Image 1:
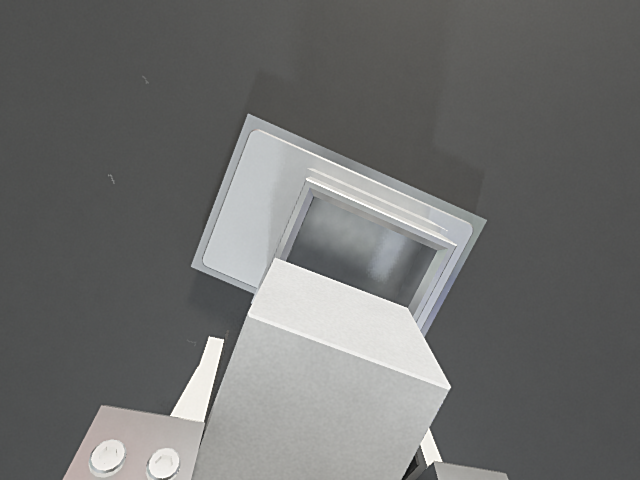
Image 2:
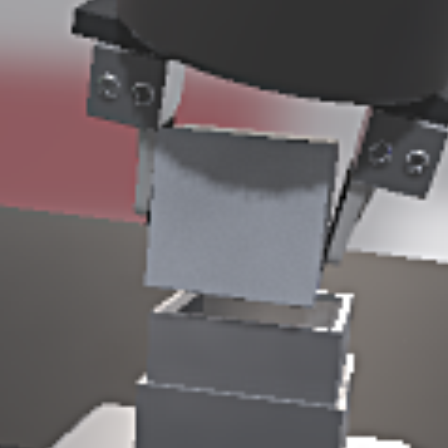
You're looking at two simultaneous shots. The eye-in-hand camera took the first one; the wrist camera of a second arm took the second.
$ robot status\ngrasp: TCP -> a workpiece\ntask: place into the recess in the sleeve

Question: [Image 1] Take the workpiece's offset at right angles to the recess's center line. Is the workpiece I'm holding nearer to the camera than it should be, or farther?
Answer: It's farther than it should be.
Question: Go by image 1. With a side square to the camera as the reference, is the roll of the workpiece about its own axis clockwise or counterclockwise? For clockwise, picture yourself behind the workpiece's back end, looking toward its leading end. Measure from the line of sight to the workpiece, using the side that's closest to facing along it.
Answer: Clockwise
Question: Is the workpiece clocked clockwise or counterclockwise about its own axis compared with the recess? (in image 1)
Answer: Counterclockwise
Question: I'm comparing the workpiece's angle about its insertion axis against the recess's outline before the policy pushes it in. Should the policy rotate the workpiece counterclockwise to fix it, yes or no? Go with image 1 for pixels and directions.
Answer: No.
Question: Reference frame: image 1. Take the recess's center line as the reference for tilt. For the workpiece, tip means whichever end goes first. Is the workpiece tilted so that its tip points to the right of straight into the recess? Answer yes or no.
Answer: no
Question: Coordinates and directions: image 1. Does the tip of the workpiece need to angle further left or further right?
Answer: Further right
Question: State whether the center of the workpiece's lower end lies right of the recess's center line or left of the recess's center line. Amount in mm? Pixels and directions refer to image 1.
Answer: Left, 9.1 mm
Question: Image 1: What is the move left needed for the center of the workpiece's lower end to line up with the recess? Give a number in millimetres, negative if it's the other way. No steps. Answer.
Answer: -9.1
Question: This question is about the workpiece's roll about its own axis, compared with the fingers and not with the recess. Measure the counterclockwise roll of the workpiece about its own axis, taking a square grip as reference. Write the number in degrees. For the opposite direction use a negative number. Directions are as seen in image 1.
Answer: -4
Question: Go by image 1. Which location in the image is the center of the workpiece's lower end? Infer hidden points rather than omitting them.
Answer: [316, 343]
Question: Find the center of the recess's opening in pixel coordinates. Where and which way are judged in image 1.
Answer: [348, 284]
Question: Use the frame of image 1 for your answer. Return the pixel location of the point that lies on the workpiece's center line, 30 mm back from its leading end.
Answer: [313, 412]
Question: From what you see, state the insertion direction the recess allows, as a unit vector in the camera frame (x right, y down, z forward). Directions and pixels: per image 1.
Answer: [0.04, -0.19, 0.98]
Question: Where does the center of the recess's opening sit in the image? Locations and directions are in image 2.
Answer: [259, 302]
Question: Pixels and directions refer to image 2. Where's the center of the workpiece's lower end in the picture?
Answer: [240, 282]
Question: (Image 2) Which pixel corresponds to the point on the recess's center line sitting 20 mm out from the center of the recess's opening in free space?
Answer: [264, 231]
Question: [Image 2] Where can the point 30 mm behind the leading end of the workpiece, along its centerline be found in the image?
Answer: [252, 164]
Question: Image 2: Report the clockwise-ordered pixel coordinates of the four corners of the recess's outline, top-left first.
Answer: [169, 309], [204, 282], [338, 296], [327, 326]
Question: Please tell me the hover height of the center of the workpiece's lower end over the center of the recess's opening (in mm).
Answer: 8.6 mm
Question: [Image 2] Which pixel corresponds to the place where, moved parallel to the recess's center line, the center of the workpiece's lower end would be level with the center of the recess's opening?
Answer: [238, 314]
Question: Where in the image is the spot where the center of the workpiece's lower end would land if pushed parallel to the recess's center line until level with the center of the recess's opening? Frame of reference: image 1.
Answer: [317, 330]
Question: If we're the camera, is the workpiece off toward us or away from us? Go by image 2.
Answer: toward us
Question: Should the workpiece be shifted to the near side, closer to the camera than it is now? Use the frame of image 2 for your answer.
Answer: No
